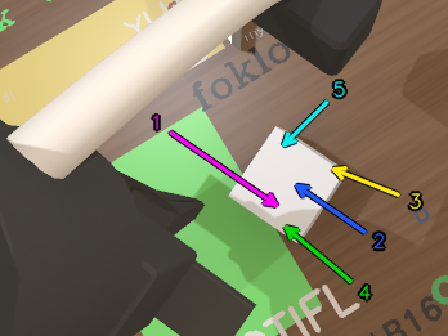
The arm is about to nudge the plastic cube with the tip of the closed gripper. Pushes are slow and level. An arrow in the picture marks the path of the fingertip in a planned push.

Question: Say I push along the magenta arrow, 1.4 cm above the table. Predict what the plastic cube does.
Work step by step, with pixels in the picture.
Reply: The push goes from (171, 132) to (275, 204).
In the picture, it goes mostly right.
The center of mass is at (291, 183).
The push's line passes below the center of mass.
Pushing right, below the center of mass, turns it counterclockwise.
Answer: It slides, and turns counterclockwise by about 25° (seen from above).
